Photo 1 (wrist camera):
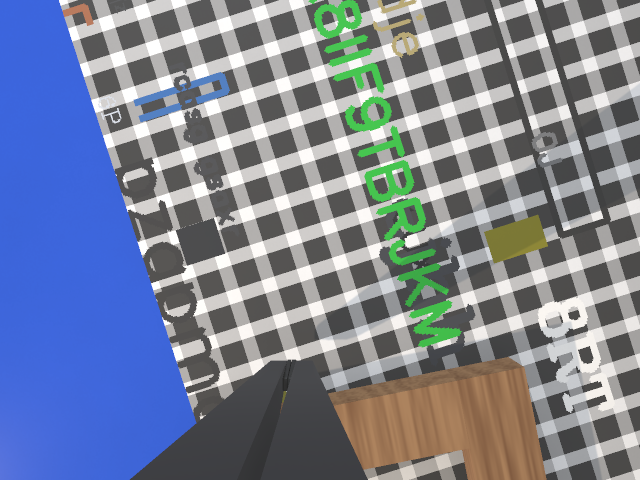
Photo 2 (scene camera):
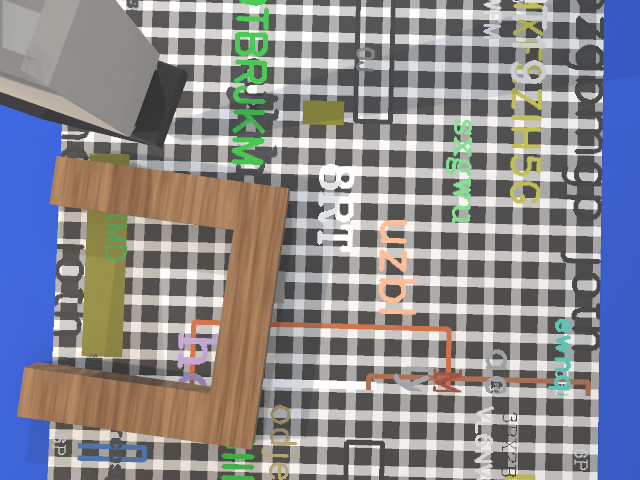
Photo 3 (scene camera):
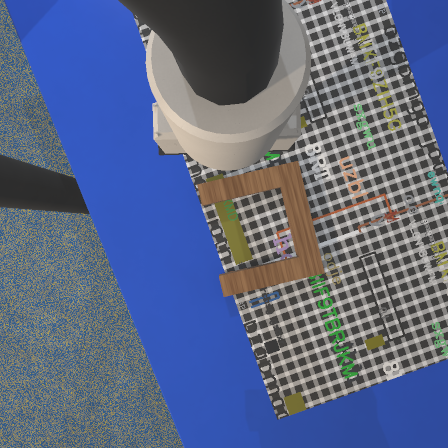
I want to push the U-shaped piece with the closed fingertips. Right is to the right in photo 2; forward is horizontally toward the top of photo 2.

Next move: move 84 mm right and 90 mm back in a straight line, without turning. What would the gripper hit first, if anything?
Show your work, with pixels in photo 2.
Path of the gripper's tip: (137, 137) to (298, 309)
Height above the table: 8 mm to 8 mm
After 21 mm, a finger hits the U-shaped piece at (174, 173).
Answer: The U-shaped piece
